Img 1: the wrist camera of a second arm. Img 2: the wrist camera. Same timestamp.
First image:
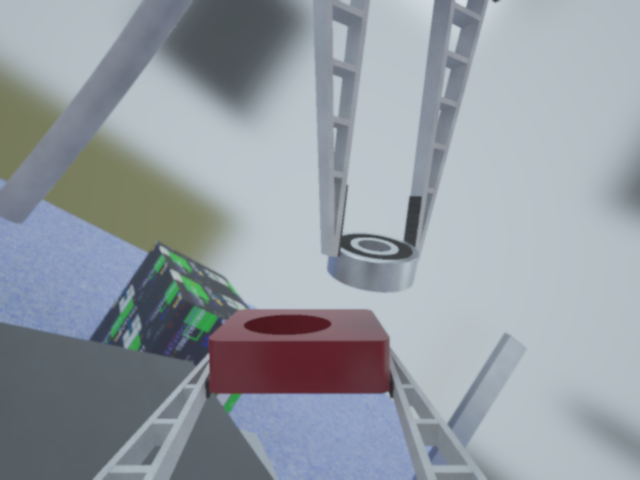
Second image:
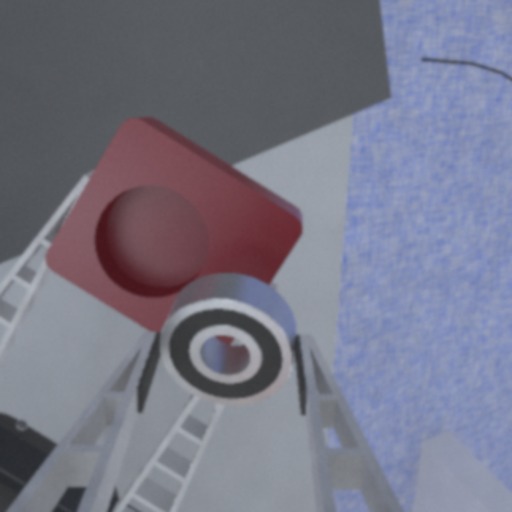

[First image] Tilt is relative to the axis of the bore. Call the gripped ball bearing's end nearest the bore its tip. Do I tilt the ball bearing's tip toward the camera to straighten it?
Yes.
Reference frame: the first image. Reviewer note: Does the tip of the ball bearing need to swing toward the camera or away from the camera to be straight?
The tip needs to swing 18° toward the camera.
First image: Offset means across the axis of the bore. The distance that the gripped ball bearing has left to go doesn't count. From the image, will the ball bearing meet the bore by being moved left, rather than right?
Yes
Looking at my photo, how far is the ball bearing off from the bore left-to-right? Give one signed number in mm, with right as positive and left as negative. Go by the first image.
+33 mm
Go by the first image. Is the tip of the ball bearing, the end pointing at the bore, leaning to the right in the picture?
No
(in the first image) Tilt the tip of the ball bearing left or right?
Right
